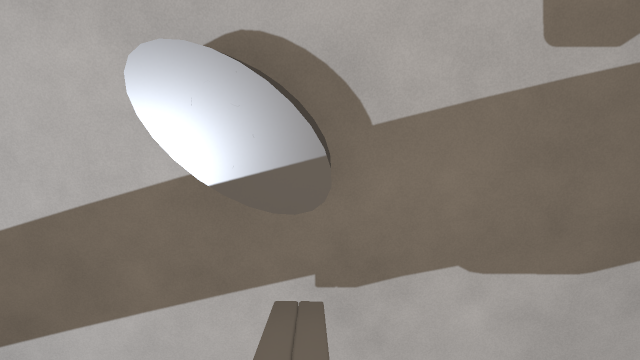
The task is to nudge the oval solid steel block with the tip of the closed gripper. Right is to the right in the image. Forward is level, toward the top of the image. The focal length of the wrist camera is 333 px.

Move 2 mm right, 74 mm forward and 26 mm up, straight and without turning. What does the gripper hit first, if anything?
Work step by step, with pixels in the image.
Path of the gripper's tip: (299, 317) to (295, 122)
Height above the table: 24 mm to 50 mm
Nothing is in the way.
Answer: Nothing
